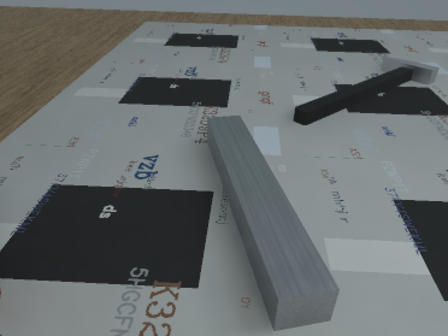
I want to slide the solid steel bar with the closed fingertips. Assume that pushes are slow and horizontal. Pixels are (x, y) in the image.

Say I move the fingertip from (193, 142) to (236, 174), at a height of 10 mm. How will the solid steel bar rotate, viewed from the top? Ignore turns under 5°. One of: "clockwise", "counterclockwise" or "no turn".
clockwise
